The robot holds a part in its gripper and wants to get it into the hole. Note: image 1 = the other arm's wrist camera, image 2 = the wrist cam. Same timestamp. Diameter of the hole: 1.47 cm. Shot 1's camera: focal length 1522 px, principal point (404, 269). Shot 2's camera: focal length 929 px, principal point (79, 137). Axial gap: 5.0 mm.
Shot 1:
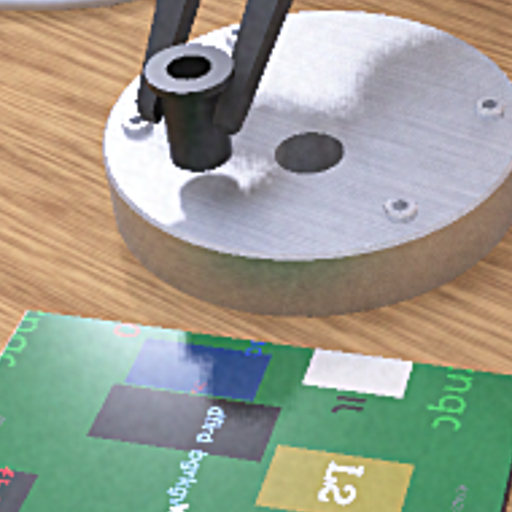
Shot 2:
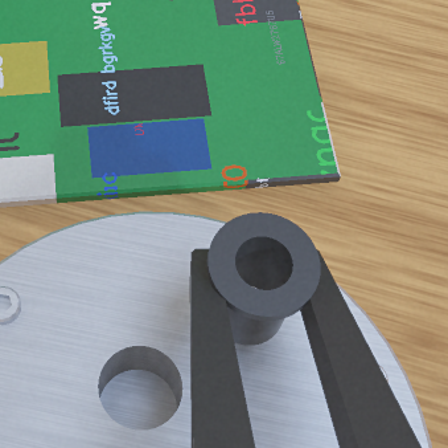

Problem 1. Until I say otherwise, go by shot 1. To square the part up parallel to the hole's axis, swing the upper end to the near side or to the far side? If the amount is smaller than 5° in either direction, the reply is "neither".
neither

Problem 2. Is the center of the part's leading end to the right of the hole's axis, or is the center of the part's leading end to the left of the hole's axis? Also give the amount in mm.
left, 22 mm

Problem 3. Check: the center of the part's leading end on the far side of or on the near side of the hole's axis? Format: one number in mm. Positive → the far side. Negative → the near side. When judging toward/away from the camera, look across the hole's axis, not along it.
-3

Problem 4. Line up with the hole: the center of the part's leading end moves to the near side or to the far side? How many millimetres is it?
far side, 3 mm
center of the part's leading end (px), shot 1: (201, 153)
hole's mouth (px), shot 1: (309, 152)
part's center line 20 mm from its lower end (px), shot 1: (189, 71)
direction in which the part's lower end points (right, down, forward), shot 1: [0.03, 0.76, 0.65]
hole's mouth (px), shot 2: (140, 387)
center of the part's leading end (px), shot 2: (246, 309)
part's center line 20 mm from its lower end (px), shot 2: (263, 265)
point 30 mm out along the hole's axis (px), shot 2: (146, 330)
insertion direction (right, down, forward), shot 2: [0.03, 0.50, 0.86]
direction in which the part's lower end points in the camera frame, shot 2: [0.03, 0.50, 0.86]
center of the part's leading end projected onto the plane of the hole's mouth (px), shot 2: (243, 319)
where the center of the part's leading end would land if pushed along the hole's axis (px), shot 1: (204, 172)

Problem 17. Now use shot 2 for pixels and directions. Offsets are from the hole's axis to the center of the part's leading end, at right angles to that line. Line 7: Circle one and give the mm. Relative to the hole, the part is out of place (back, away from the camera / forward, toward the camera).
Back, away from the camera, 17 mm

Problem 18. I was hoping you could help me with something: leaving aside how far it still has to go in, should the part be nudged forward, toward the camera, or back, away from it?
forward
